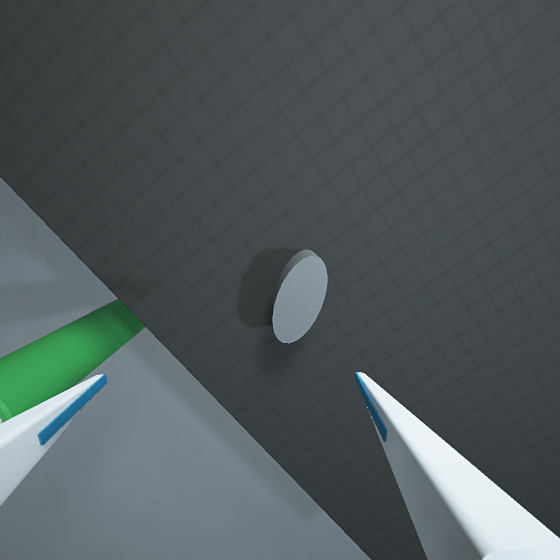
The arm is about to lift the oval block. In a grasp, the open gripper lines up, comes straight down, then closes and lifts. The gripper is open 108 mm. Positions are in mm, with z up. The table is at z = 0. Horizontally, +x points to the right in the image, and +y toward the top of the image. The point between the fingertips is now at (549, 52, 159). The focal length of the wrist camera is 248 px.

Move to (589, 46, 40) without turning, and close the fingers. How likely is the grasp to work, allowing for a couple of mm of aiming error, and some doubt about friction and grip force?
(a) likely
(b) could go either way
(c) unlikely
a

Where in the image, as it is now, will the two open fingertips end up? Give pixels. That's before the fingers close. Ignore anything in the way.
(239, 302) and (358, 301)

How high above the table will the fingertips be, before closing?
40 mm

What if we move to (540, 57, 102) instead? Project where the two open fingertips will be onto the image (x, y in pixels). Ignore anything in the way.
(149, 317) and (314, 316)

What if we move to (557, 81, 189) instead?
(49, 357) and (419, 354)
